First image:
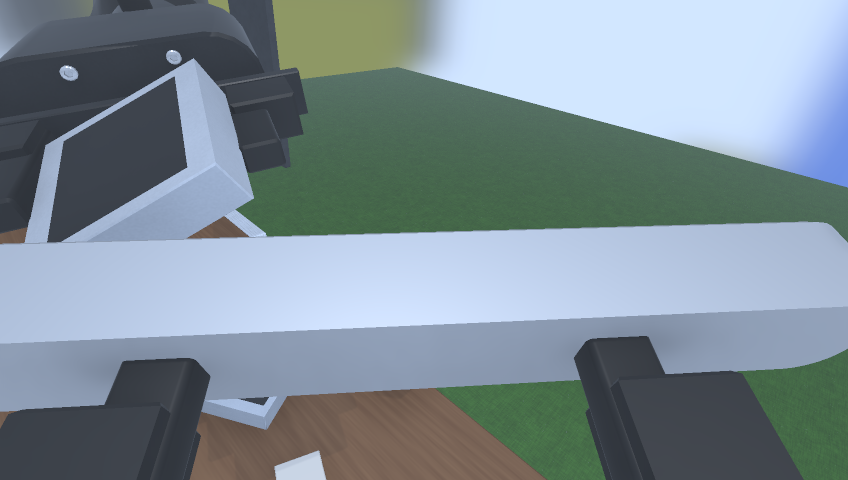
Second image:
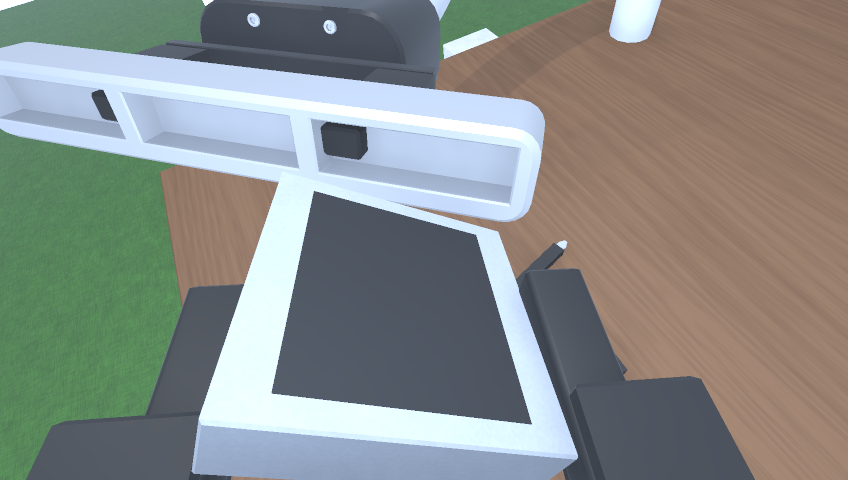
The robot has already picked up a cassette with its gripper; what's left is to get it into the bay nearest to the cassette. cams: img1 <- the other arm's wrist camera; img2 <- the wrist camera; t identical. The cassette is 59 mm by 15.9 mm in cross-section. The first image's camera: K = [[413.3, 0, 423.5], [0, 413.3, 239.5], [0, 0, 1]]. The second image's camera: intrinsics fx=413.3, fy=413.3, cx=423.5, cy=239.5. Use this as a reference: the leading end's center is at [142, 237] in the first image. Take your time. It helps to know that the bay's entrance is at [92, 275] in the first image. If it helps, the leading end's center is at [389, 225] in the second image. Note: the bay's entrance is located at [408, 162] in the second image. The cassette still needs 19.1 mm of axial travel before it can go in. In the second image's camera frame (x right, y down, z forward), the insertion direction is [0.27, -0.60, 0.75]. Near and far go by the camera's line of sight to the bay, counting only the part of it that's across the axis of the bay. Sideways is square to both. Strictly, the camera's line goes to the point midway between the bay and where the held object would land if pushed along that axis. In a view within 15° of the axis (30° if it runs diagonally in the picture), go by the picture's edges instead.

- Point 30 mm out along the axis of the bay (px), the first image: [141, 184]
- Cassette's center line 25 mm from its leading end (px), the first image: [140, 181]
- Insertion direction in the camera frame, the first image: [0.07, 0.76, -0.64]
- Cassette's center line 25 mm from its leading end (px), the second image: [392, 293]
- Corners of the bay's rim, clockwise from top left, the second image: [309, 120], [518, 149], [508, 204], [318, 172]
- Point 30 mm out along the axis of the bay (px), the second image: [371, 220]
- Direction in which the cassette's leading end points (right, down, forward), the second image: [-0.09, -0.64, 0.77]
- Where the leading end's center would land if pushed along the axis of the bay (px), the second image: [410, 190]
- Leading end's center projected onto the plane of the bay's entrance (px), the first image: [113, 297]
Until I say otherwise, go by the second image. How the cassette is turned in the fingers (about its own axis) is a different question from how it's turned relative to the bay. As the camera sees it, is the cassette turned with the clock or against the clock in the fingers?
with
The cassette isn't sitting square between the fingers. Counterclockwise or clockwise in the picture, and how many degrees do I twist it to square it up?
Counterclockwise, 21°
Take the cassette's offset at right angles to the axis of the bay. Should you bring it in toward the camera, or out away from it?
In toward the camera
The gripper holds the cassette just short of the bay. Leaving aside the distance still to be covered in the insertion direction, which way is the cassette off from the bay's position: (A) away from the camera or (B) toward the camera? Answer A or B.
A
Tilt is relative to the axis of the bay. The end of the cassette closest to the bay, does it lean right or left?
It leans left.
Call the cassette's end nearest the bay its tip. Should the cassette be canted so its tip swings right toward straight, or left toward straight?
Right
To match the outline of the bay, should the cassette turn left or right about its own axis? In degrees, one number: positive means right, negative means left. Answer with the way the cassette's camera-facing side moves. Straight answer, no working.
-21
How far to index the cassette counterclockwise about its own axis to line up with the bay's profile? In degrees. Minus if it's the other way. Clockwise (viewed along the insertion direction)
21
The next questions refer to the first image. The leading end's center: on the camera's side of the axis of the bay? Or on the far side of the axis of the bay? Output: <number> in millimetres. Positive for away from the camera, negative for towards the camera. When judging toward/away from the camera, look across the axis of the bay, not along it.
7.5
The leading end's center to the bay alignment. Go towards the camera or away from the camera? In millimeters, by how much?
7.5 mm towards
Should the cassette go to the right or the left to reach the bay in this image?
The left
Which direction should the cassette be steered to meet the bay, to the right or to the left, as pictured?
It should be steered to the left.
